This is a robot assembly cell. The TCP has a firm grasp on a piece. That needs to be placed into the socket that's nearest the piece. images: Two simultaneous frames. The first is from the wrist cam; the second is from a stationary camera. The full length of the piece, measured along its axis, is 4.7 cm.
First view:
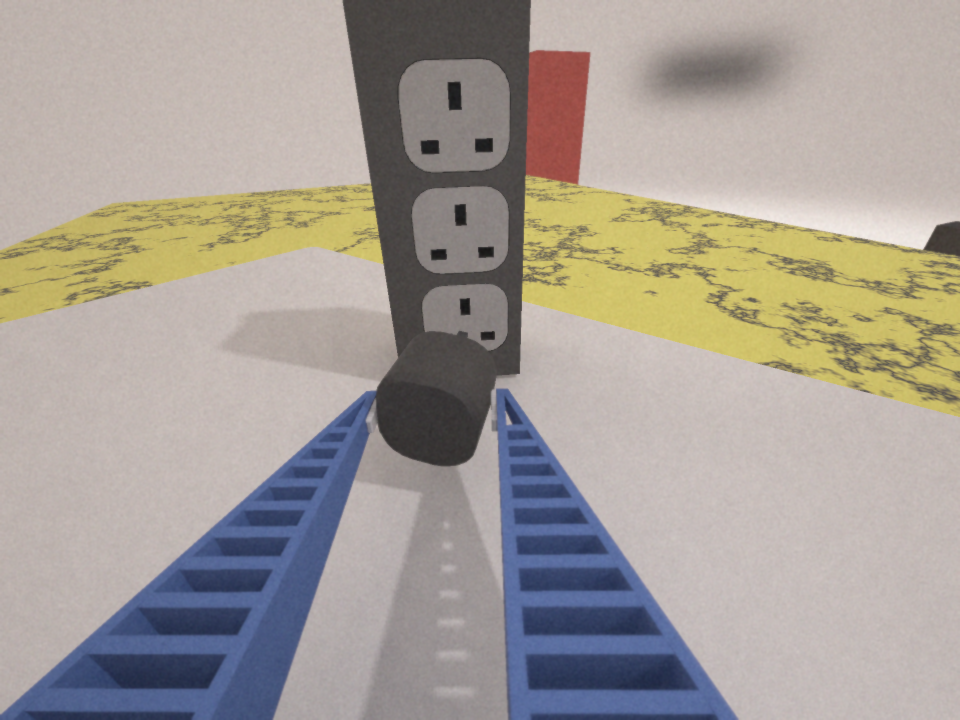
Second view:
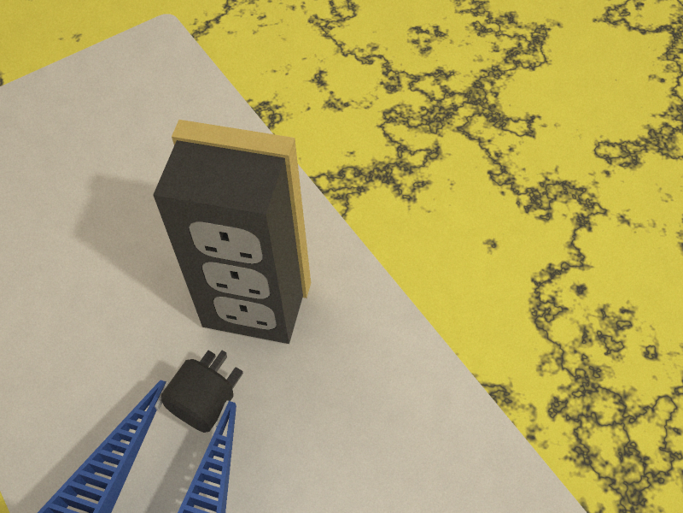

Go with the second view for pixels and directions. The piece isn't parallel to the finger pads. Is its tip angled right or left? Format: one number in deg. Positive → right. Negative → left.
13
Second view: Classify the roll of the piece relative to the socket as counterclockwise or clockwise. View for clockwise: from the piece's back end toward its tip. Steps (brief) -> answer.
Across its tip, its midline runs from [207, 345] to [243, 367]
Matched to the socket, that would run from [207, 347] to [242, 366]
So it's rolled about 8° clockwise
=> Clockwise
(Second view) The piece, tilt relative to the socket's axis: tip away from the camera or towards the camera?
Towards
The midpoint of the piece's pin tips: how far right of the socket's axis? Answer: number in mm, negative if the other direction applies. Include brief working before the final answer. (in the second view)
Tip at [225, 356], socket at [244, 313]
Gap along the axis ≈ 33.9 mm
Pushed straight in, it lands at [239, 312]
Its miss has a component of 5.1 px left
Scale that way ≈ 1.47 px/mm
Offset = 5.1 / 1.47 = 3.5 mm
=> -3.5
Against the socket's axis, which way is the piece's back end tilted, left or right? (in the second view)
Left
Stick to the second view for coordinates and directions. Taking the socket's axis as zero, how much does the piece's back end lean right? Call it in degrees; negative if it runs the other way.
-17
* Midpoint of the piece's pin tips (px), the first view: [461, 353]
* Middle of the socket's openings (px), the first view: [465, 320]
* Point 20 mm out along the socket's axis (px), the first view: [468, 338]
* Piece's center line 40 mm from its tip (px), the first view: [430, 413]
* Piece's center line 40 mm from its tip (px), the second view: [189, 407]
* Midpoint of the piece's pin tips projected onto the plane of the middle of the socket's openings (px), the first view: [458, 320]
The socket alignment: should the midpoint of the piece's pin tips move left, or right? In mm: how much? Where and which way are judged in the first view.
Right, 3.5 mm
